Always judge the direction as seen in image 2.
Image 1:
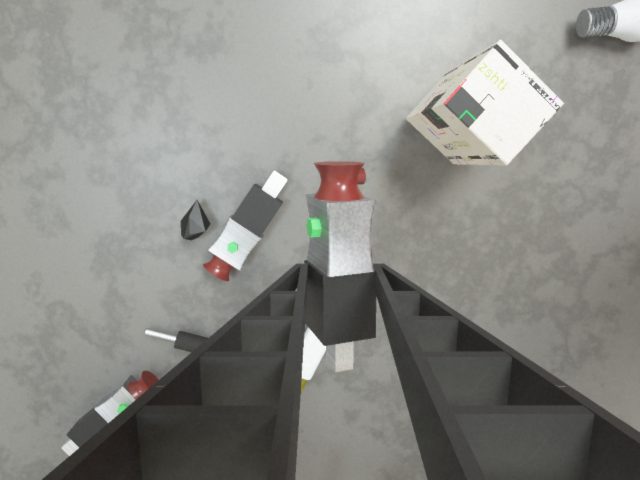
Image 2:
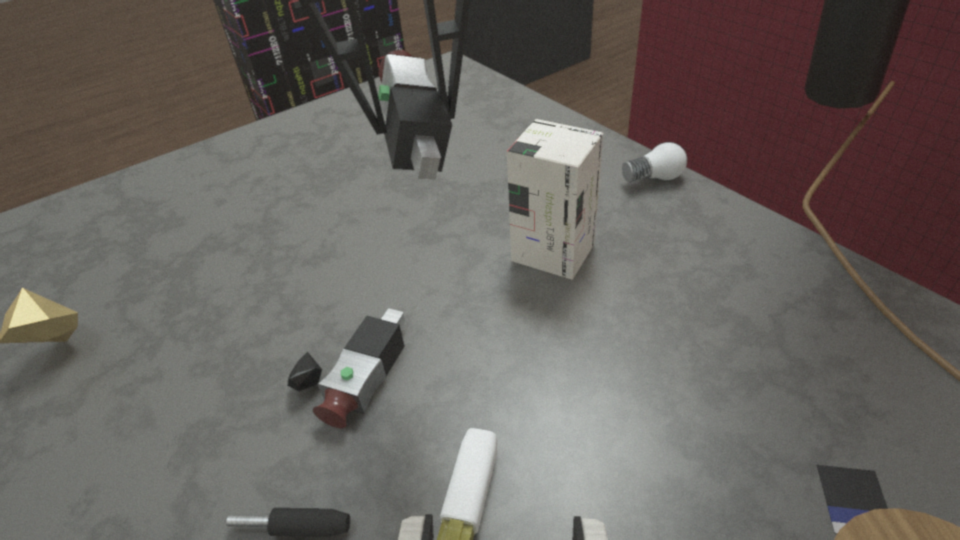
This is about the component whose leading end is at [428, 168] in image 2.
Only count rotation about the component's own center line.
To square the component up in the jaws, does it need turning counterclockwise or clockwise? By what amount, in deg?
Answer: counterclockwise, 19°

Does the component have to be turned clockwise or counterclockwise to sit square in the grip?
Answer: counterclockwise
